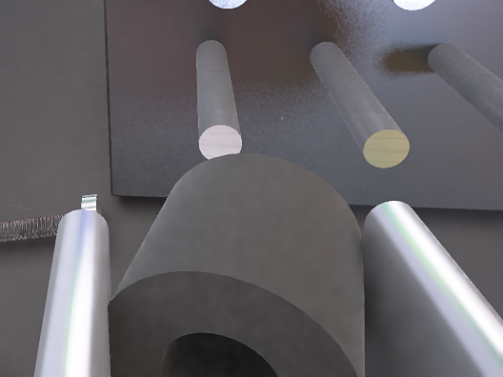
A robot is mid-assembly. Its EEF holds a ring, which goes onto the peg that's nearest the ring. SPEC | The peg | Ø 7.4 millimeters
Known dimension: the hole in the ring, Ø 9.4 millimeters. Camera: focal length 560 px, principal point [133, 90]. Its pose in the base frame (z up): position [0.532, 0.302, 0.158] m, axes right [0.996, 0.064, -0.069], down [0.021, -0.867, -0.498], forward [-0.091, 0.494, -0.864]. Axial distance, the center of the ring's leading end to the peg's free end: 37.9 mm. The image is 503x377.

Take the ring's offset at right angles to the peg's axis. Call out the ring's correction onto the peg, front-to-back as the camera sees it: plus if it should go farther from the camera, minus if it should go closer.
+9.1 mm
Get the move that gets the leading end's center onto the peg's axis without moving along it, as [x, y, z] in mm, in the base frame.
[-1.5, -5.7, -7.6]
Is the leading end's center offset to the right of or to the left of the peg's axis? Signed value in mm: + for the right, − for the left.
3.1
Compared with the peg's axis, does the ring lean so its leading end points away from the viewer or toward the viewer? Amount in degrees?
Away, 3°
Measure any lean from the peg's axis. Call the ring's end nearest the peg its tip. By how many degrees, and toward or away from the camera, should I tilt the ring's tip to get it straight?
3 degrees, toward the camera.
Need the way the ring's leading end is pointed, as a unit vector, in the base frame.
[0.26, 0.77, -0.58]
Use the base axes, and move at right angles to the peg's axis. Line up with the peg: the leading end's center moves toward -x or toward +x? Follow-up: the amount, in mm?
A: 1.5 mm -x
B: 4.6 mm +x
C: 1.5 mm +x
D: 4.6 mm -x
A
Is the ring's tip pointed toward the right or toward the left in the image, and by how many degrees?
Toward the right, 15°
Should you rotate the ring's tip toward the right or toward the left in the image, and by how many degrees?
Toward the left, 15°
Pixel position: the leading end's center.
[257, 238]
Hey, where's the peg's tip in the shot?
[220, 144]
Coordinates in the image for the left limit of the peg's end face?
[199, 146]
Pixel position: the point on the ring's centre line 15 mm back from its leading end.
[228, 349]
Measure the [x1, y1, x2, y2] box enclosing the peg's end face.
[199, 125, 241, 162]
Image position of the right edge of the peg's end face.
[241, 141]
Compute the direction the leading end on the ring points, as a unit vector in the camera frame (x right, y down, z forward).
[0.35, -0.37, 0.86]
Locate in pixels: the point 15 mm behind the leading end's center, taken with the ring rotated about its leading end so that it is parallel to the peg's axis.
[278, 358]
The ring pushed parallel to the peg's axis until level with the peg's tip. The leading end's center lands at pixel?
[232, 93]
